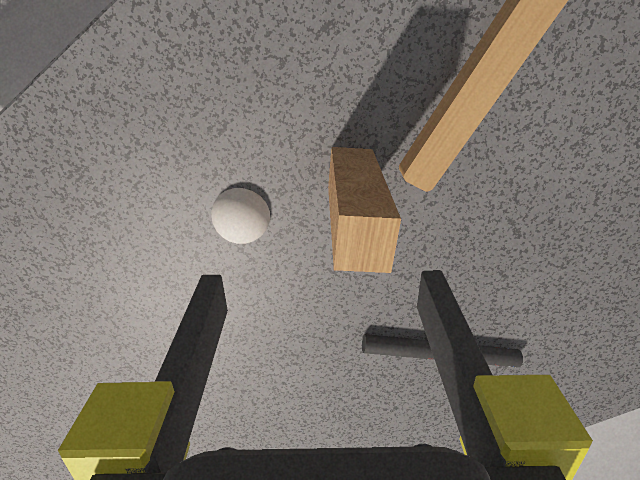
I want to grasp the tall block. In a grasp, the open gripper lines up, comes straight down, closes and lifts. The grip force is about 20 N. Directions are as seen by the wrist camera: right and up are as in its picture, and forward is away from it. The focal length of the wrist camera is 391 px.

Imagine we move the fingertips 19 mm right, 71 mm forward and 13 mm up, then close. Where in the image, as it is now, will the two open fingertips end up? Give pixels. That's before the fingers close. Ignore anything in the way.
[292, 251] and [420, 248]

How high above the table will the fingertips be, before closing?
76 mm

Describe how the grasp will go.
It's held firmly, and lifts cleanly.

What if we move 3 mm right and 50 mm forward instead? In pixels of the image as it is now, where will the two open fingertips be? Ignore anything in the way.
[257, 277] and [398, 275]

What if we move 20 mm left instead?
[171, 291] and [363, 287]

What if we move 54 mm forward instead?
[251, 277] and [390, 274]

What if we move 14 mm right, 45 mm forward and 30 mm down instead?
[278, 343] and [423, 340]

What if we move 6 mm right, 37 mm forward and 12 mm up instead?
[257, 254] and [410, 251]

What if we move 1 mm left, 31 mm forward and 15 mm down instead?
[241, 315] and [398, 312]

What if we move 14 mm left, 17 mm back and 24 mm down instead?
[169, 373] and [387, 369]

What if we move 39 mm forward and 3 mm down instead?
[246, 285] and [396, 283]
